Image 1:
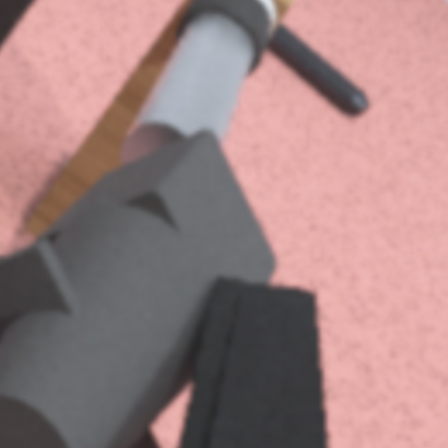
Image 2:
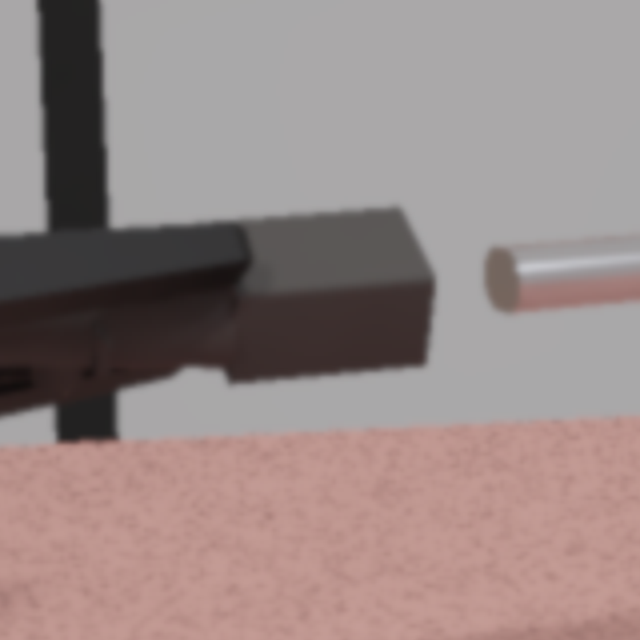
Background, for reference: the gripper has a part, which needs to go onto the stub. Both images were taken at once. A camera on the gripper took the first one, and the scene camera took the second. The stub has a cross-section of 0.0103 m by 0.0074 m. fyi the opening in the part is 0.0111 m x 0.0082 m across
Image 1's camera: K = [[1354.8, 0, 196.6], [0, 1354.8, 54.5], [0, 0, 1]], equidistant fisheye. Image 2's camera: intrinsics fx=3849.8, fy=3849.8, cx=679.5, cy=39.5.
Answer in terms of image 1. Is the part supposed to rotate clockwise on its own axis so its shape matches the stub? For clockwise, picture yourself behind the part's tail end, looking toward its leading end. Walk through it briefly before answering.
Across its leading end, its midline runs from (155, 150) to (225, 289)
Matched to the stub, that would run from (127, 172) to (253, 268)
So it's rolled about 28° clockwise
Final answer: no
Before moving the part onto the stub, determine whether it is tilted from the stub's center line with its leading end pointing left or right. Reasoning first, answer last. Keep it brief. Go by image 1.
Leading end at (190, 220)
30 mm back along its center line: (107, 335)
If it were straight, that would be at (144, 358)
The difference has a component of 42.7 px left
At about 13.52 px/mm, that's 42.7 / 13.52 = 3.2 mm
Its tail end leans asin(3.2 / 30) = 6° that way, so its leading end points right
Final answer: right
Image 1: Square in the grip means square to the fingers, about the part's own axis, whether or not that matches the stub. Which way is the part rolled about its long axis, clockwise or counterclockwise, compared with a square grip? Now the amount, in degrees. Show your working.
Across its leading end, its midline runs from (155, 150) to (225, 289)
Square in the fingers, that would run from (195, 144) to (185, 294)
So it's rolled about 31° counterclockwise
Final answer: counterclockwise, 31 degrees
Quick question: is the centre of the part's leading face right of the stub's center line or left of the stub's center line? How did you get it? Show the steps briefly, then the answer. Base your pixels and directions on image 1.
Leading end at (190, 220), stub at (167, 163)
Gap along the axis ≈ 12.3 mm
Pushed straight on, it lands at (203, 180)
Its miss has a component of 39.5 px right
Scale that way ≈ 9.69 px/mm
Offset = 39.5 / 9.69 = 4.1 mm
Final answer: right
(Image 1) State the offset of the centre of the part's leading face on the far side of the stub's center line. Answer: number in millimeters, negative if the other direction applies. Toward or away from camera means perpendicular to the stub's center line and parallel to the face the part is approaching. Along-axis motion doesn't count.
0.3
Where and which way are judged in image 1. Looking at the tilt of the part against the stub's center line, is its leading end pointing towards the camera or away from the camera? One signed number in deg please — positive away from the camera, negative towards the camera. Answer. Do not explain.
1
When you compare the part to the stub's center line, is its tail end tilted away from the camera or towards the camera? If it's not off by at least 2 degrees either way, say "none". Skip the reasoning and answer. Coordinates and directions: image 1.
none
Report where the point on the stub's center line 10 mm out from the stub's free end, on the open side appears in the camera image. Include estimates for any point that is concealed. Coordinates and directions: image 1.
(154, 195)
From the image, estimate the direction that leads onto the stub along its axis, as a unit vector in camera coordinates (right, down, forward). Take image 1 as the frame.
[0.11, -0.22, 0.97]
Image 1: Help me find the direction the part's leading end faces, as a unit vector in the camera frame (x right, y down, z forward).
[0.20, -0.17, 0.96]
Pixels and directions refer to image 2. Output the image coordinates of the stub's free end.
(501, 280)
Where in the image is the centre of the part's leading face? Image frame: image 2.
(414, 285)
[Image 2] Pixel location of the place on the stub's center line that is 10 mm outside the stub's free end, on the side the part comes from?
(420, 287)
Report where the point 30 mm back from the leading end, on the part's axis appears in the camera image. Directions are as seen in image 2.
(147, 309)
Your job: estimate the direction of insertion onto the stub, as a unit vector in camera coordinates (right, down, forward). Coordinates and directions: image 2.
[0.89, -0.06, 0.44]
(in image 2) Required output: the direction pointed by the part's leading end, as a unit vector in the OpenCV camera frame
[0.94, -0.06, 0.34]
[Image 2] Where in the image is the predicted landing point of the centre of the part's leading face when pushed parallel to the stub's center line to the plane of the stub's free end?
(516, 276)
